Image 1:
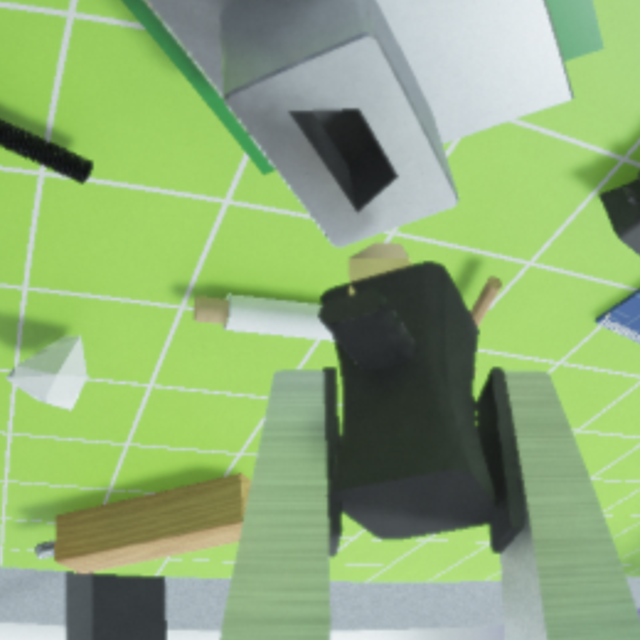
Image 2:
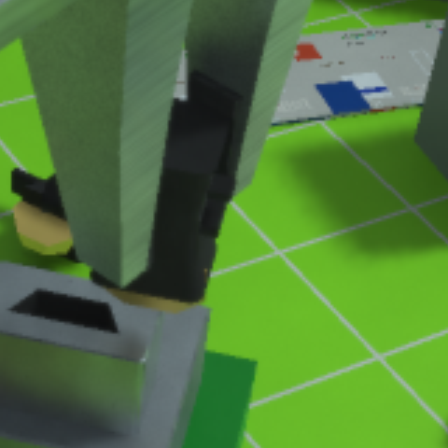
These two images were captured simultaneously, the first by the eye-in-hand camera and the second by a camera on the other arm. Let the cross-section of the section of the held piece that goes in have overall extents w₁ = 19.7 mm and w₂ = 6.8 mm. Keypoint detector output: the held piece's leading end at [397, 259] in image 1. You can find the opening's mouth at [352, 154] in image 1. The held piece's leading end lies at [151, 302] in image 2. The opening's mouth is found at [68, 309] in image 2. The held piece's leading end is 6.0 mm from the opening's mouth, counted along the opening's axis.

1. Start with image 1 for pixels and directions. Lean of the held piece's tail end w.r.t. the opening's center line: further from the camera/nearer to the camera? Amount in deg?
0°
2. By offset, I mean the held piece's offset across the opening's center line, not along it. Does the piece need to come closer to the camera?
Yes.
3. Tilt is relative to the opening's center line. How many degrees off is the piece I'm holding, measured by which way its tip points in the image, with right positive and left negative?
5°
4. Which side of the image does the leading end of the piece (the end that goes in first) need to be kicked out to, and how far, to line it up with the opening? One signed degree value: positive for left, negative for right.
5°
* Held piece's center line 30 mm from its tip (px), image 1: [416, 465]
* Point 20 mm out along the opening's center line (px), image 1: [377, 280]
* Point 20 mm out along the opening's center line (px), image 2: [70, 215]
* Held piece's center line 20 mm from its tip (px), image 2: [156, 211]
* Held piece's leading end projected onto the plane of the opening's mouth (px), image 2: [149, 328]
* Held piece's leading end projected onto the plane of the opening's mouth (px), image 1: [390, 225]
